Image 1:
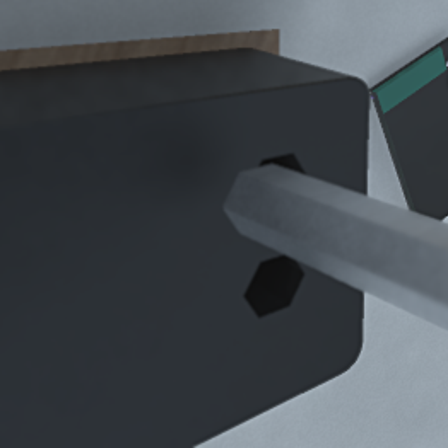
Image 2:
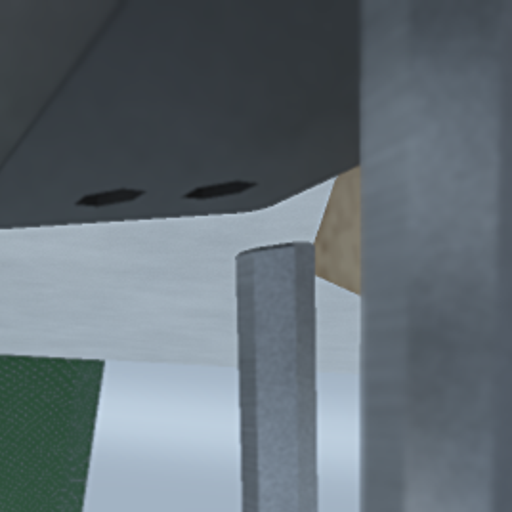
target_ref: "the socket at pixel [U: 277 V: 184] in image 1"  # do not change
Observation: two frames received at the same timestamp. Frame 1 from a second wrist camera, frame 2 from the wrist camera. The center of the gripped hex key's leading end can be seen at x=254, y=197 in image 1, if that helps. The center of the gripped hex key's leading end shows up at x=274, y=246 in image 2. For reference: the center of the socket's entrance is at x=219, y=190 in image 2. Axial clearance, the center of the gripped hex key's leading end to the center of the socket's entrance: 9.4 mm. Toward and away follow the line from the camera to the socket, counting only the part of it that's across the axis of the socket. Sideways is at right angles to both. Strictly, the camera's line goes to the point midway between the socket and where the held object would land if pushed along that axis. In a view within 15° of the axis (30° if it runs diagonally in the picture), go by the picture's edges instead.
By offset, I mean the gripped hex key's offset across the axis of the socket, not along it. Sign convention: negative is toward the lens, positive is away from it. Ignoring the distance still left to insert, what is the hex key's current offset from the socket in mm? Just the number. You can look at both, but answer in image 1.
-8.3
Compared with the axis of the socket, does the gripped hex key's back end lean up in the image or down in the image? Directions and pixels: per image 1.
Up
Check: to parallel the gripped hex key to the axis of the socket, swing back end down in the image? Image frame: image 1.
Yes
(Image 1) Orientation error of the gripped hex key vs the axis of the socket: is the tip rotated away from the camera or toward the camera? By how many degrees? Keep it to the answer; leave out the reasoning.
Toward, 1°
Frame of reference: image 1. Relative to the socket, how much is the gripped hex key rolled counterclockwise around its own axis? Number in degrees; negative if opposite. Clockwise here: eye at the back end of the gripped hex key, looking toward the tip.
0
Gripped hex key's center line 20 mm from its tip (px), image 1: x=351, y=236
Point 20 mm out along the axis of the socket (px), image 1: x=357, y=225
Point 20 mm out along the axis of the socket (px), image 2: x=220, y=338
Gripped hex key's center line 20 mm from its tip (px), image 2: x=277, y=403
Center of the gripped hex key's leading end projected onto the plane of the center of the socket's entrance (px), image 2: x=273, y=170
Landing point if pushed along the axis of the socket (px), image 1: x=220, y=178
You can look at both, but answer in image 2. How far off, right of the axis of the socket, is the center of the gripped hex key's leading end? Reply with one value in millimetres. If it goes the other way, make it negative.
6.3
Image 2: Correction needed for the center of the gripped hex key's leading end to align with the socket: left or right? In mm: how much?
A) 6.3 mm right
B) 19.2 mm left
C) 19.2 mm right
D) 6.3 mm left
D
